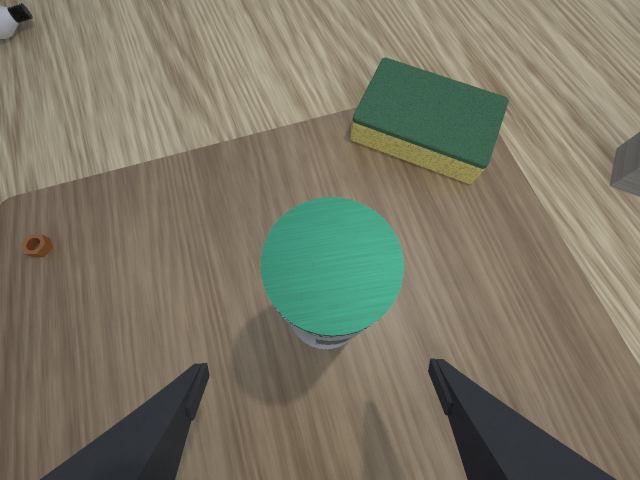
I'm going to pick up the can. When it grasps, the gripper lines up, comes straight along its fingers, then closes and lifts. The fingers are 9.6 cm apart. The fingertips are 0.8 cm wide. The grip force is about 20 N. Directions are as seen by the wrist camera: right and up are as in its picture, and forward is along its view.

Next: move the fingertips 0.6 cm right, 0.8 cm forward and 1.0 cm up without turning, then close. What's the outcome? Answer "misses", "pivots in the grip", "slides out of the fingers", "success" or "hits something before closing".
slides out of the fingers

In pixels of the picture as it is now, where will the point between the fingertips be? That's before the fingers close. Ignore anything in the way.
(331, 337)

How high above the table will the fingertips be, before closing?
9.3 cm
